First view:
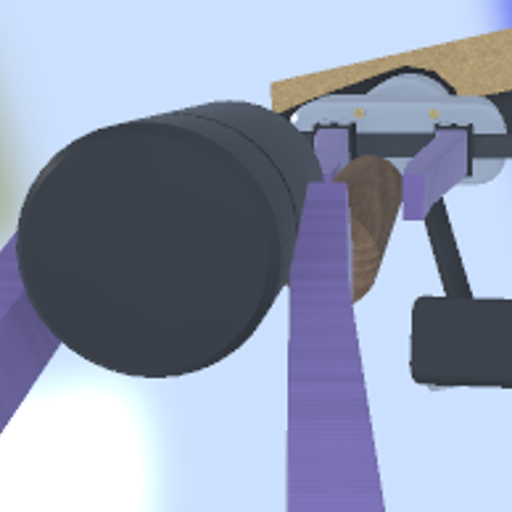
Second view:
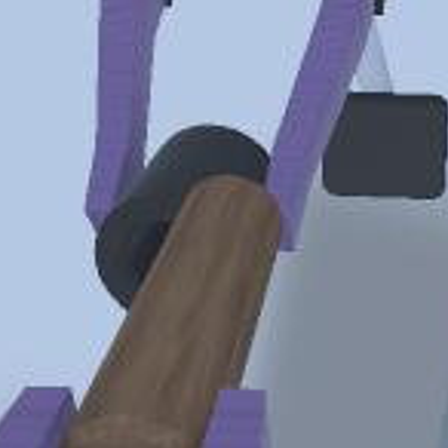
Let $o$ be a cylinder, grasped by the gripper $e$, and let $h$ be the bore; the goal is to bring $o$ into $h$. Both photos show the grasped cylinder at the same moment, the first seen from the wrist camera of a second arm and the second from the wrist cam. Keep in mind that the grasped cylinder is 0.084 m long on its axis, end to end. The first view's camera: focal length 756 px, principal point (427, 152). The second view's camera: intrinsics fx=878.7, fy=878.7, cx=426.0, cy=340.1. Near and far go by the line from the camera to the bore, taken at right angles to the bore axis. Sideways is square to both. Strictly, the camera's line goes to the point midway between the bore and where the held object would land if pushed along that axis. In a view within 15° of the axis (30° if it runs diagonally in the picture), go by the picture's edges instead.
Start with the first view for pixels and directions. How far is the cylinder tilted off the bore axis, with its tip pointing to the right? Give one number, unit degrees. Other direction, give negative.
-2.2

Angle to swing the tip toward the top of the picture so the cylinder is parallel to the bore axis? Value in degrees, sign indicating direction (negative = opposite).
1.0

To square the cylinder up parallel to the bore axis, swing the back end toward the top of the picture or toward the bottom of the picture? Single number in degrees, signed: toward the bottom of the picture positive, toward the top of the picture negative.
1.0

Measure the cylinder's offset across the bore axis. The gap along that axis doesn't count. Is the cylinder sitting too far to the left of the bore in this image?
No

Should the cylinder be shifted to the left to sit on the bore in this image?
Yes

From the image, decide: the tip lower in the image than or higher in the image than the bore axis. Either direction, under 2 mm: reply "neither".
lower
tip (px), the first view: (327, 263)
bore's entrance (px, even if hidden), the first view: (232, 192)
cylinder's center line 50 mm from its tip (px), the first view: (357, 211)
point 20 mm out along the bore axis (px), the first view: (255, 176)
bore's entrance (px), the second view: (173, 266)
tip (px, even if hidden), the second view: (234, 217)
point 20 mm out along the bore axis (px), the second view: (148, 310)
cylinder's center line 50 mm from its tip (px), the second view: (184, 347)
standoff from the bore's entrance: 7 mm
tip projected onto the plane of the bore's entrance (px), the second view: (241, 203)
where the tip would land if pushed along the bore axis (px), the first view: (322, 273)
